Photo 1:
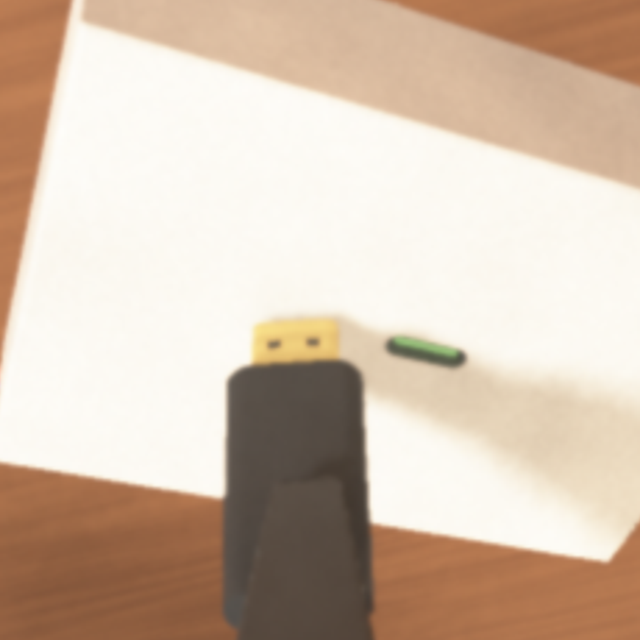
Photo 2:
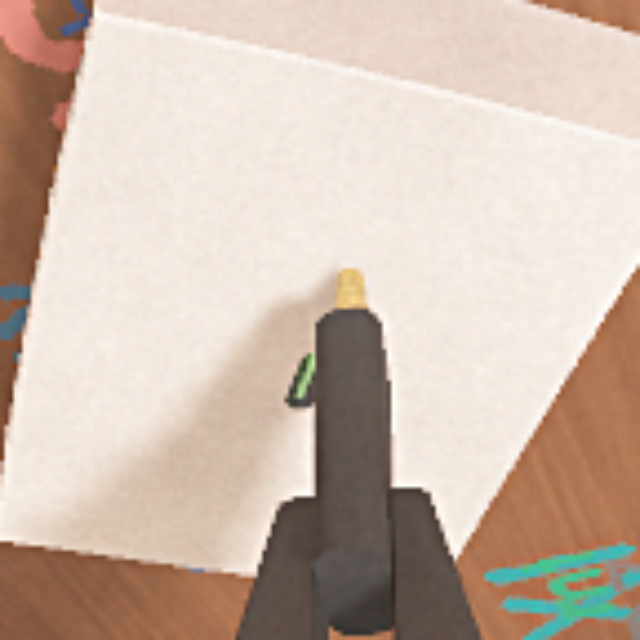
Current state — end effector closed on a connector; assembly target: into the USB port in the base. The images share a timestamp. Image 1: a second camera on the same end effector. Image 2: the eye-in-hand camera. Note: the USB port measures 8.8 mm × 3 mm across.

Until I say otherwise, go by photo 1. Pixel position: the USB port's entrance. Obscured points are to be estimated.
[426, 352]

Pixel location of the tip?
[295, 327]

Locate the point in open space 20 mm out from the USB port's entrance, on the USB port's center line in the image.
[443, 506]

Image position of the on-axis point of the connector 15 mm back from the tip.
[296, 447]

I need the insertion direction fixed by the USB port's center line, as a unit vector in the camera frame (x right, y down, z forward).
[-0.15, -0.81, 0.57]

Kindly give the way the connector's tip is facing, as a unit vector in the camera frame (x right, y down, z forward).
[-0.13, -0.82, 0.56]

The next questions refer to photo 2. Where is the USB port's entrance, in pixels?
[307, 382]

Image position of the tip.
[353, 298]

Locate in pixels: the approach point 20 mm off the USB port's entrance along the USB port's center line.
[308, 548]

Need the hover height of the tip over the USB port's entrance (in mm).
1 mm

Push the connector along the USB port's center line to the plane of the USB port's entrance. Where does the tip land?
[353, 288]

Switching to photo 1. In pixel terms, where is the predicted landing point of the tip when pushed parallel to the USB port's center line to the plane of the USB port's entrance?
[294, 317]

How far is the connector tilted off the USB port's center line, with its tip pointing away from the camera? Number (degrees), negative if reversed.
-1

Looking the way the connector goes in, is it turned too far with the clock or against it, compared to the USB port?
Against it

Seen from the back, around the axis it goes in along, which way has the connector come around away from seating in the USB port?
Counterclockwise

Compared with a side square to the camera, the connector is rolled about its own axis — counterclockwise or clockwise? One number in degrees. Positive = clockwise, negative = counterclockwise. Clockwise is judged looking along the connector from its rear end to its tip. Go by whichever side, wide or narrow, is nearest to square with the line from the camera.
-7

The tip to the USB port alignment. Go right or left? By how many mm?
Right, 13 mm

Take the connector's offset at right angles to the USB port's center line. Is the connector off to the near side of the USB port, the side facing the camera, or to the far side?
near

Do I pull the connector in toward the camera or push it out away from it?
Push it out away from the camera, 6 mm.

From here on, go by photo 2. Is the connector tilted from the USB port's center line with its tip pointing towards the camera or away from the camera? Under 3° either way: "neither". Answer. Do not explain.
neither

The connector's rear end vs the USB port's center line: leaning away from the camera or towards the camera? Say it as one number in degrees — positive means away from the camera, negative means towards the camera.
-1
